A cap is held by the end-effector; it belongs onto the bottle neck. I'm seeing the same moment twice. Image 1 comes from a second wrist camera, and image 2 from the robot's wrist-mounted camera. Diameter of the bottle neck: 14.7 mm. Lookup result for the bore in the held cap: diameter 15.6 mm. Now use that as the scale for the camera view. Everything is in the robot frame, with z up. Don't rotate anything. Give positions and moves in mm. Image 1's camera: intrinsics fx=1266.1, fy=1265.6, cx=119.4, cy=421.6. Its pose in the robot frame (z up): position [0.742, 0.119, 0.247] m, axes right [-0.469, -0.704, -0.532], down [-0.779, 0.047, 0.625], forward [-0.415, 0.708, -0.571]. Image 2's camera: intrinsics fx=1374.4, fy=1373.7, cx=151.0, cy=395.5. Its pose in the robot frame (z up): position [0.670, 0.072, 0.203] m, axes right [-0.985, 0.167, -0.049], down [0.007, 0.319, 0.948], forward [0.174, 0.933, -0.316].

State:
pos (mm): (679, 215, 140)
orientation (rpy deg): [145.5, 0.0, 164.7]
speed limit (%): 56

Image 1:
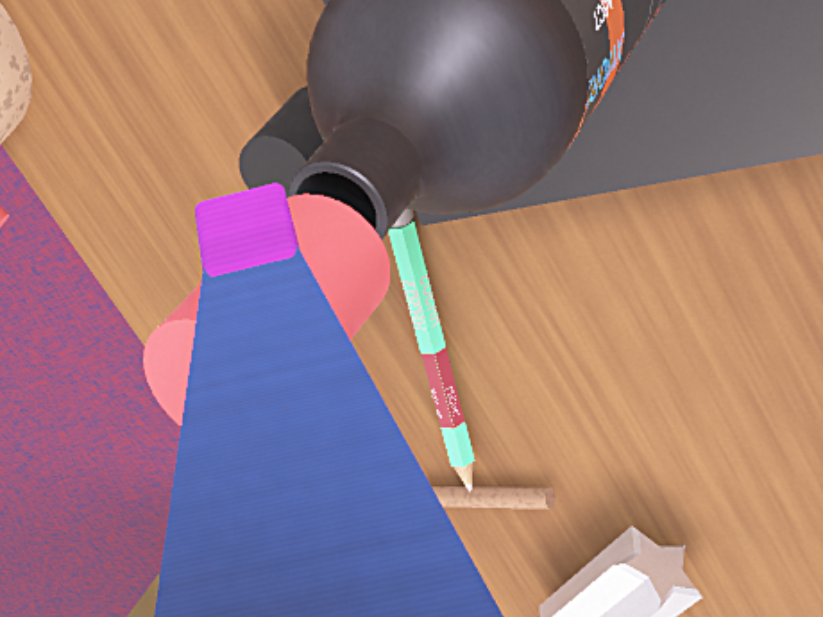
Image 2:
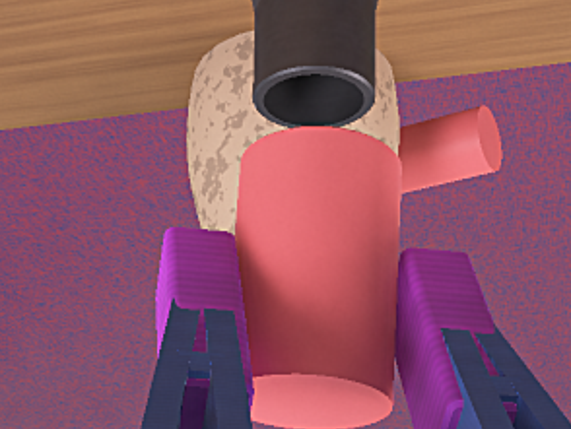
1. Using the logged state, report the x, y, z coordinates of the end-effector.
(679, 215, 140)
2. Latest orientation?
[145.5, 0.0, 164.7]
